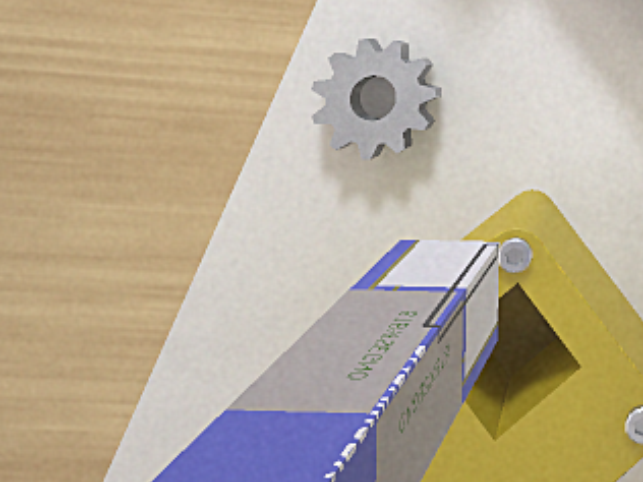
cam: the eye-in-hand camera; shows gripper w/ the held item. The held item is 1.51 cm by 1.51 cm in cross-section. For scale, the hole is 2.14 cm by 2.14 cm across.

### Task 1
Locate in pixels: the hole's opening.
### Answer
(506, 360)
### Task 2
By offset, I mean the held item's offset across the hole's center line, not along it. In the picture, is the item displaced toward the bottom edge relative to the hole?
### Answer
No
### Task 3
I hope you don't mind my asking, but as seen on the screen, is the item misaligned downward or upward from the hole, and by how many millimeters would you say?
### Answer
Upward, 25 mm
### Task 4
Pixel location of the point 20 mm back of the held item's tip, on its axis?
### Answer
(404, 348)
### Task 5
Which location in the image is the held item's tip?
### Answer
(450, 287)
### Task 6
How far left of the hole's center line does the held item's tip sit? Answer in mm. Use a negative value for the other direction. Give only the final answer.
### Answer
5
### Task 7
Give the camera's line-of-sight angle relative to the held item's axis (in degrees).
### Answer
27
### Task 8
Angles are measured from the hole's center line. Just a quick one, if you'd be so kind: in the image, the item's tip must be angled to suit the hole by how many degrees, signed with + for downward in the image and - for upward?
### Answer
+9°
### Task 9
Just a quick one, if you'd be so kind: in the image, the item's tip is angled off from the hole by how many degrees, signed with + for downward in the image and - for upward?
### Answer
-9°
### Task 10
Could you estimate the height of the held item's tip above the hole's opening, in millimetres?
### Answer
46
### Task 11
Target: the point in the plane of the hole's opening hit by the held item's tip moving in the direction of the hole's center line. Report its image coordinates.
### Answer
(484, 232)
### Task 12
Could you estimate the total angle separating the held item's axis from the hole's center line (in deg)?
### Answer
12
